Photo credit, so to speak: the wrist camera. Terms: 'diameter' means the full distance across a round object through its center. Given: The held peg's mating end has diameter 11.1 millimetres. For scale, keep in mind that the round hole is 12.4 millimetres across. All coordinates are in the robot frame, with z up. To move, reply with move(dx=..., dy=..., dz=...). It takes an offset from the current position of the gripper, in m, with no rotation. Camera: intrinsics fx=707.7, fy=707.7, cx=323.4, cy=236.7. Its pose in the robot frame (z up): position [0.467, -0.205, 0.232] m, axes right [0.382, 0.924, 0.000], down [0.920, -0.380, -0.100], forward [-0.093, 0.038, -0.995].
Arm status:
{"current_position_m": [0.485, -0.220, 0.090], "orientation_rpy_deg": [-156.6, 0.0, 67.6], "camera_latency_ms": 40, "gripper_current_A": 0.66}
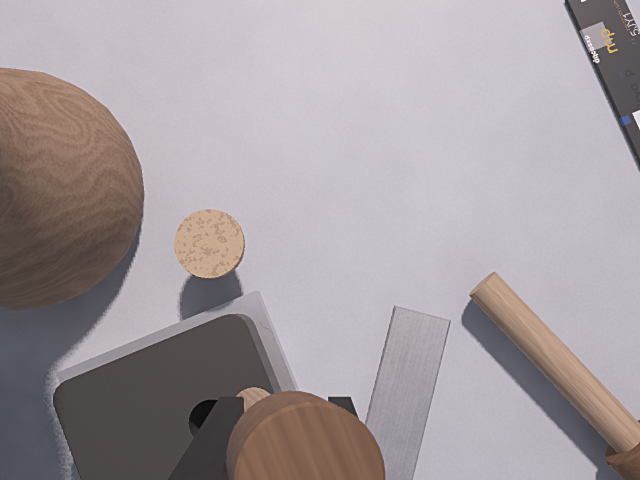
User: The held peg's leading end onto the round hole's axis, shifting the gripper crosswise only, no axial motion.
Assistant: move(dx=0.000, dy=-0.015, dz=0.000)
